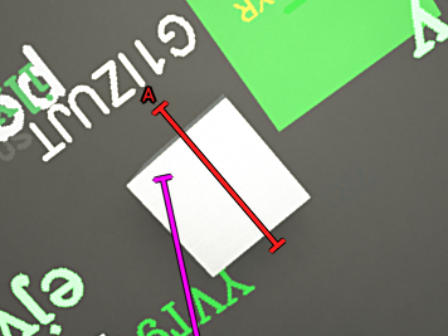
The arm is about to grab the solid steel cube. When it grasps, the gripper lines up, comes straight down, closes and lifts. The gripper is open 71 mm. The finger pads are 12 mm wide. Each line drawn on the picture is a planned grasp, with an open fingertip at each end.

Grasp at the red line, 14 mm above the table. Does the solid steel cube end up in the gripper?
Yes
